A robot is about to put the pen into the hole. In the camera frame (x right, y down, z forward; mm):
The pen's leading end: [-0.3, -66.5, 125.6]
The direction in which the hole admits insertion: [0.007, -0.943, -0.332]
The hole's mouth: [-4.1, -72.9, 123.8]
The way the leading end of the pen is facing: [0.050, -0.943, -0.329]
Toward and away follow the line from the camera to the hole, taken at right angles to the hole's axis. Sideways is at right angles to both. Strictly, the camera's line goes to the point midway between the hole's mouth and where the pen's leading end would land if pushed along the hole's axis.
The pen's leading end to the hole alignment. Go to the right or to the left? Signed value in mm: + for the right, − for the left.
-3.9

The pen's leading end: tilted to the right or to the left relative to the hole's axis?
right

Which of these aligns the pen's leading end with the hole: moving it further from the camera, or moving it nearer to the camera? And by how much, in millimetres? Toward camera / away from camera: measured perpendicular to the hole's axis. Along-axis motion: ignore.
further, 0.4 mm
